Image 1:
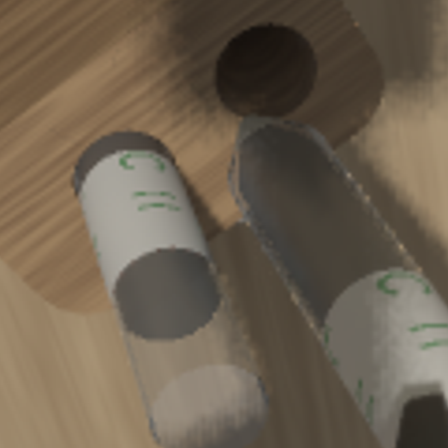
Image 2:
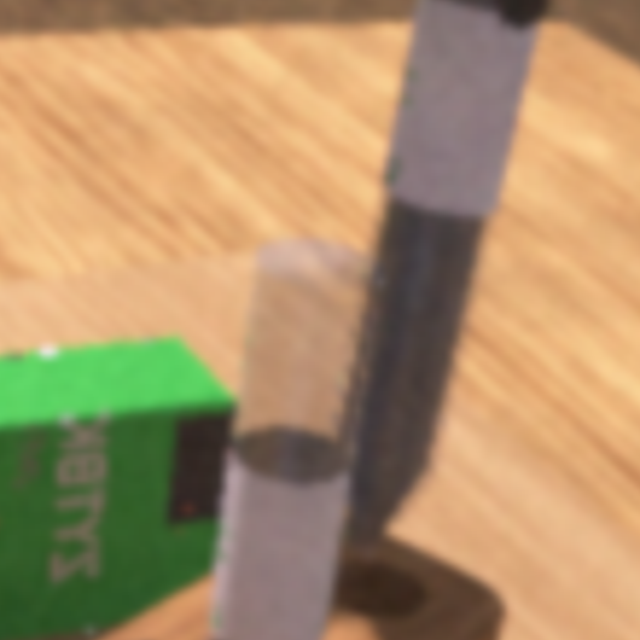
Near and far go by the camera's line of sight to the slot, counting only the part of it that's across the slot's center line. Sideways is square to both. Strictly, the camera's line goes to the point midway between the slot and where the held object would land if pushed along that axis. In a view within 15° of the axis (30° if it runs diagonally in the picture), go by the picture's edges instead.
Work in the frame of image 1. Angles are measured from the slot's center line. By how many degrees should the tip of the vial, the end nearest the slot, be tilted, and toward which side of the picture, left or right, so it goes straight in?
4° to the right

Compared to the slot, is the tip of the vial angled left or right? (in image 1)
Left.

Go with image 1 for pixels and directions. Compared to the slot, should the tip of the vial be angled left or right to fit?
Right.

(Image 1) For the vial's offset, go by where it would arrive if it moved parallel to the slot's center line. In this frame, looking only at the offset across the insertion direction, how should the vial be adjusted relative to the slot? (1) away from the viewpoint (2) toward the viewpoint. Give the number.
2

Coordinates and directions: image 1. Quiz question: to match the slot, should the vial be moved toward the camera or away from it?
Toward it

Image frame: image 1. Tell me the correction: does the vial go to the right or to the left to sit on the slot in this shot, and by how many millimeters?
To the right, 5 millimeters

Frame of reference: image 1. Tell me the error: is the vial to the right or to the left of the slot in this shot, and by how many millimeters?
To the left, 5 millimeters
